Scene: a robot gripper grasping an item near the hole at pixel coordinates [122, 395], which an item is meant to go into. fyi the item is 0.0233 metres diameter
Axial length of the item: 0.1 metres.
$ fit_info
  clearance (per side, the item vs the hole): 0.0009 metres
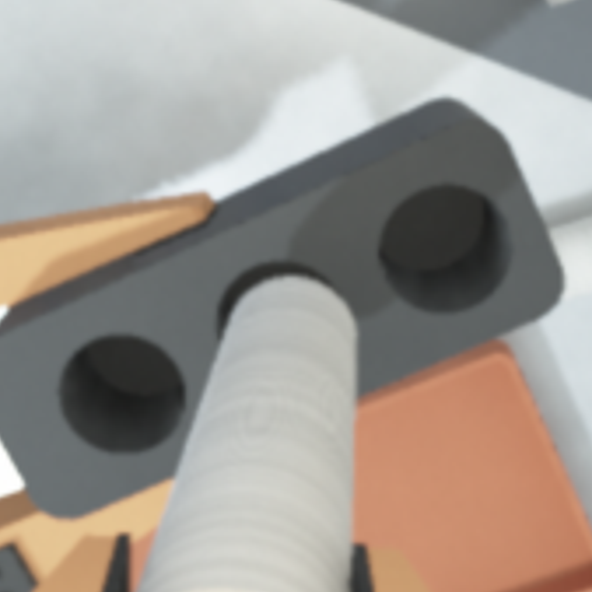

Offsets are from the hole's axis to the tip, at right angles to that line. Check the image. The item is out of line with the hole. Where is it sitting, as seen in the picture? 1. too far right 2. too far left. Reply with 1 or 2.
1

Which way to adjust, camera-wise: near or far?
Far.

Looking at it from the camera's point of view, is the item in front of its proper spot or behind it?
front

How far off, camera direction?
22.6 mm too close to the camera.

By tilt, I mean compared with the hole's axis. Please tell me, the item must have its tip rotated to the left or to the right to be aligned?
To the left.

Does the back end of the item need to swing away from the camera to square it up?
No

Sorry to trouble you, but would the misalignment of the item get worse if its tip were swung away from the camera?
No
